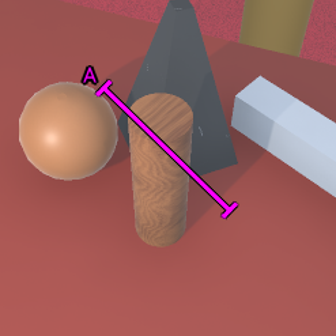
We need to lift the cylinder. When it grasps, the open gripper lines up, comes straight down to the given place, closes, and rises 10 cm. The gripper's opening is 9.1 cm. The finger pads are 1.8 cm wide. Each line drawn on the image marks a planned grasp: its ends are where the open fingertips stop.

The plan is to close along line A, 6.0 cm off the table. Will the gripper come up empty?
No
